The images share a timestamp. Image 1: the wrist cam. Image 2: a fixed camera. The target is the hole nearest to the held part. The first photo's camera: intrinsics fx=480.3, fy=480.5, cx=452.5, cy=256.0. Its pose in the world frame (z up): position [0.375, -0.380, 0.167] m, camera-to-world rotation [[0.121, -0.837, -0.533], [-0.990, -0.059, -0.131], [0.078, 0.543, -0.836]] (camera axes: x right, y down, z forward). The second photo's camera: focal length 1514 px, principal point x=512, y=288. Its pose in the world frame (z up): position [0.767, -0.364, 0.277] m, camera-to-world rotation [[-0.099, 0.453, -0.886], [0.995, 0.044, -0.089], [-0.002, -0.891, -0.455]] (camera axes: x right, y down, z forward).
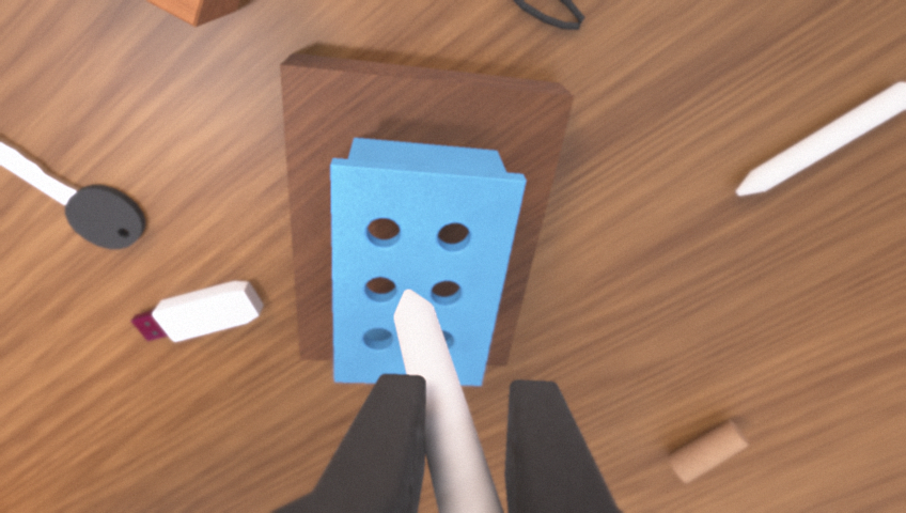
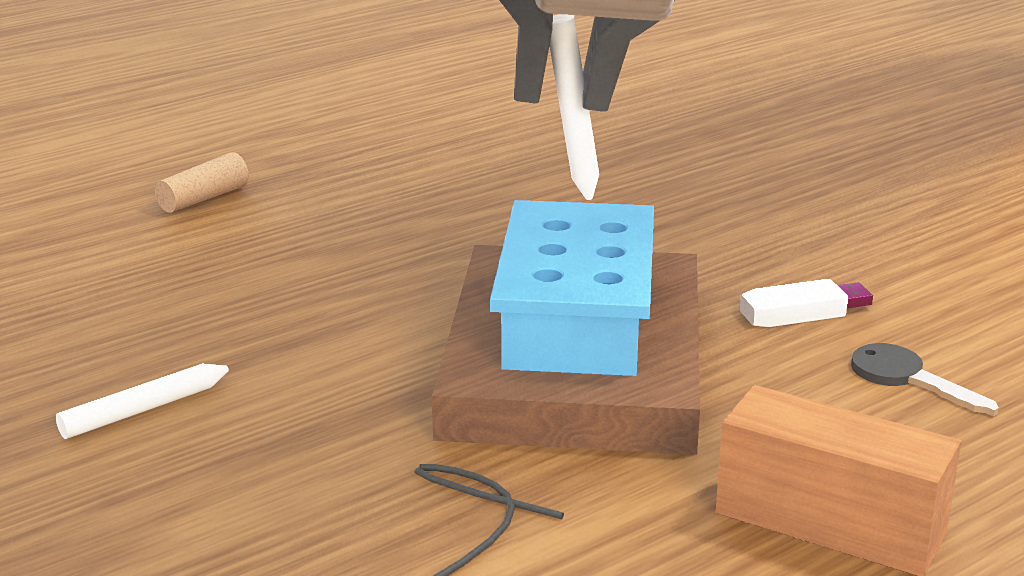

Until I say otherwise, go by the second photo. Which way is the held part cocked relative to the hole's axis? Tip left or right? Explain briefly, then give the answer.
Tip at x=589, y=198
50 mm back along its center line: x=565, y=56
If it were straight, that would be at x=592, y=53
The difference has a component of 26.7 px left
At about 3.15 px/mm, that's 26.7 / 3.15 = 8.5 mm
Its tail end leans asin(8.5 / 50) = 10° that way, so its tip points right
Answer: right

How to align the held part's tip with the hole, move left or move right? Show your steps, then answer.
Tip at x=589, y=198, hole at x=608, y=276
Gap along the axis ≈ 29.5 mm
Pushed straight in, it lands at x=587, y=277
Its miss has a component of 20.8 px left
Scale that way ≈ 2.94 px/mm
Offset = 20.8 / 2.94 = 7.1 mm
Answer: right

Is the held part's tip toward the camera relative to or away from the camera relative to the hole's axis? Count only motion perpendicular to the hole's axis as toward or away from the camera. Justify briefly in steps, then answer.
The second photo: tip at x=589, y=198, hole at x=608, y=276
The first photo: tip at x=408, y=293, hole at x=383, y=234
Let g be the gap along the axis, d the offset away from the second photo's camera, and s the offset to the right in the second photo
s ≈ -7.1 mm
In the second photo it looks 25.8 mm out along the axis: 0.89 g + 0.45 d = 25.8
In the first photo it looks 13.5 mm out along the axis: 0.51 g + 0.86 d + 0.06 s = 13.5
Solving: g = 29.7 mm, d = -1.4 mm
Answer: toward

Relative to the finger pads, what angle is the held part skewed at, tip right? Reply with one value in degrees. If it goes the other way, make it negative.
+17
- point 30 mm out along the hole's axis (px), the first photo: x=378, y=298
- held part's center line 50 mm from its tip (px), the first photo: x=464, y=487
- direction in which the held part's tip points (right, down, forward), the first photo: [-0.25, -0.53, 0.81]
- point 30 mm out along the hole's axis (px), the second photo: x=610, y=196
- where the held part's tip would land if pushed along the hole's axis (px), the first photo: x=408, y=231
